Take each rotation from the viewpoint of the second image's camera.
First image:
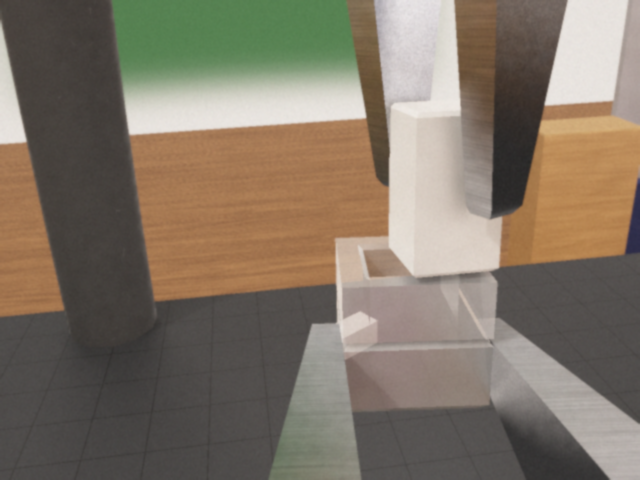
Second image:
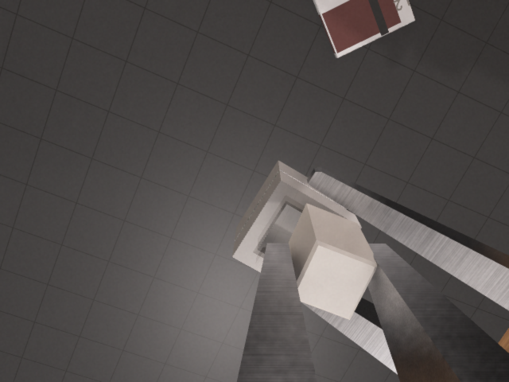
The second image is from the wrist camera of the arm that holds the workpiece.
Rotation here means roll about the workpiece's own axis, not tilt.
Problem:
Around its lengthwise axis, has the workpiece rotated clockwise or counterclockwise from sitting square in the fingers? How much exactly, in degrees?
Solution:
22 deg clockwise
